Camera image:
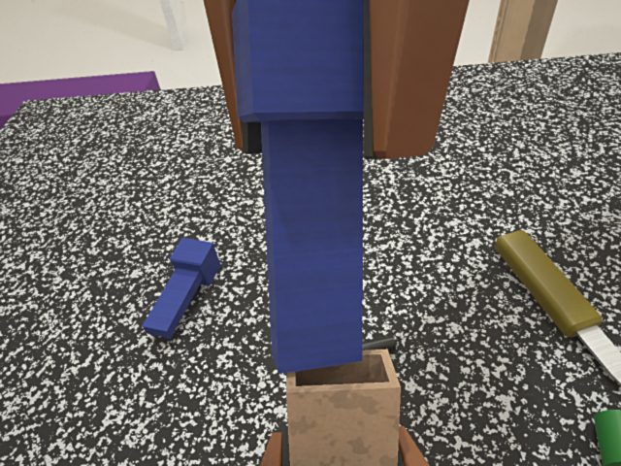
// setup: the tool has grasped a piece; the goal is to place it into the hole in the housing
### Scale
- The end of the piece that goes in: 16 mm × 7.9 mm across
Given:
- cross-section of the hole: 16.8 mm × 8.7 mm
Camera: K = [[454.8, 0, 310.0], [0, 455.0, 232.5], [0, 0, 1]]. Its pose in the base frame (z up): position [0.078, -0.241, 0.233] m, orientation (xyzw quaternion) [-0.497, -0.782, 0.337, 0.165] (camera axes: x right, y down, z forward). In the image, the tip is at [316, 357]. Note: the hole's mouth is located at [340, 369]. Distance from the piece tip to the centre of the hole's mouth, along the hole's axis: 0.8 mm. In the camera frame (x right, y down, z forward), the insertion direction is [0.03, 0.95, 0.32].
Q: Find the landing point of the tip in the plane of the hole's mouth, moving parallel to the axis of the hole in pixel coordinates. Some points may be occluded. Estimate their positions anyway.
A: [316, 360]
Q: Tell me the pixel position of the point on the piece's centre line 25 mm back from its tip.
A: [313, 230]
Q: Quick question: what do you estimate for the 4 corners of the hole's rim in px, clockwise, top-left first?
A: [295, 358], [380, 354], [389, 382], [295, 386]
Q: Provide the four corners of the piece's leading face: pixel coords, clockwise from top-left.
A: [271, 353], [348, 342], [362, 361], [278, 374]
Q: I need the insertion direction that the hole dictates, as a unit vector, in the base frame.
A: [0.43, 0.17, -0.89]
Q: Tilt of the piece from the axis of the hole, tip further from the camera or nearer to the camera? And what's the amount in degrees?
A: 6° nearer
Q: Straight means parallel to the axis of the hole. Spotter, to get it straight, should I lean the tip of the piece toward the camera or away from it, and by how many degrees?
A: Away from the camera, 6°
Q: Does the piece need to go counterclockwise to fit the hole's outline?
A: No
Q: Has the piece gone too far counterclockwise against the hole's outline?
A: Yes
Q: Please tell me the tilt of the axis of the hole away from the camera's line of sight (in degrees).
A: 55
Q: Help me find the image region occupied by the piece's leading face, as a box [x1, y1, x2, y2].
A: [271, 342, 362, 374]
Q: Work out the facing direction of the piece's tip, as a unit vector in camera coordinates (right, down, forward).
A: [0.02, 0.97, 0.22]
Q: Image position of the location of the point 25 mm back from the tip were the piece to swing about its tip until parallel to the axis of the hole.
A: [312, 234]
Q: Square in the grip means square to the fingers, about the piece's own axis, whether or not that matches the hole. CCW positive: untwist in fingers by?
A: +28°
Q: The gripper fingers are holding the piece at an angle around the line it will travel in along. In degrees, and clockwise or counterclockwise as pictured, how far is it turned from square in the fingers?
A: 28 degrees, clockwise
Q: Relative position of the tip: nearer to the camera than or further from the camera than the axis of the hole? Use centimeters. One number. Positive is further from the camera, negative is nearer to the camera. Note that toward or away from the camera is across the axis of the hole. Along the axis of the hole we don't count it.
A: 0.3
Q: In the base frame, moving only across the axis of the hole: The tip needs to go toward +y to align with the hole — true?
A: yes
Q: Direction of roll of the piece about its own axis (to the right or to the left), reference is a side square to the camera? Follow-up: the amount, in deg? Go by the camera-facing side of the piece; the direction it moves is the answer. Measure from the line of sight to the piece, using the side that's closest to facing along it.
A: 14° right
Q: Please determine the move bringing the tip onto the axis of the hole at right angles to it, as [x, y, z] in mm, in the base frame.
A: [0.2, 5.2, 1.1]
